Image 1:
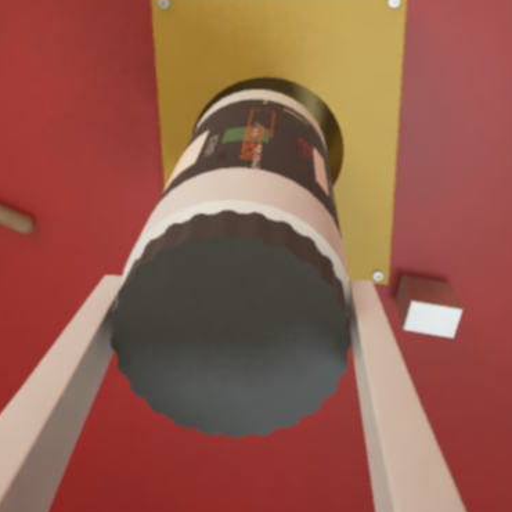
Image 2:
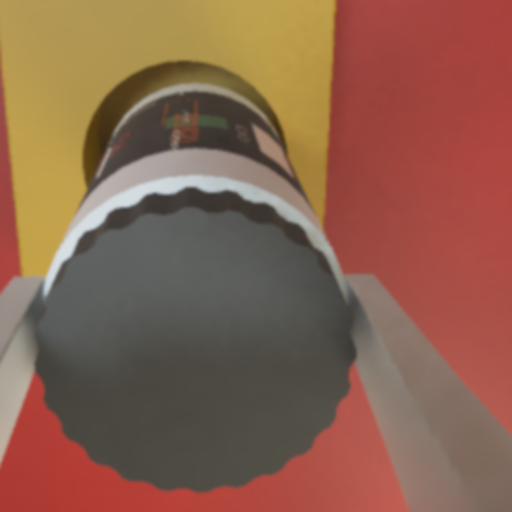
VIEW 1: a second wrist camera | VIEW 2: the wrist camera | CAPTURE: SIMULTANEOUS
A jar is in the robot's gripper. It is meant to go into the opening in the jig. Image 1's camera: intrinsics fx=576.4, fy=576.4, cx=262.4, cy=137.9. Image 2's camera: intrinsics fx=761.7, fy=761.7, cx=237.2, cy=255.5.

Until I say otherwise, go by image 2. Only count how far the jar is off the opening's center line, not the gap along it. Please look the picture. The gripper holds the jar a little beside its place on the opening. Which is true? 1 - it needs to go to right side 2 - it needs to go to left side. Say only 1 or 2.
2
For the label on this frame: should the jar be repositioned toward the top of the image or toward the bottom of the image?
Top
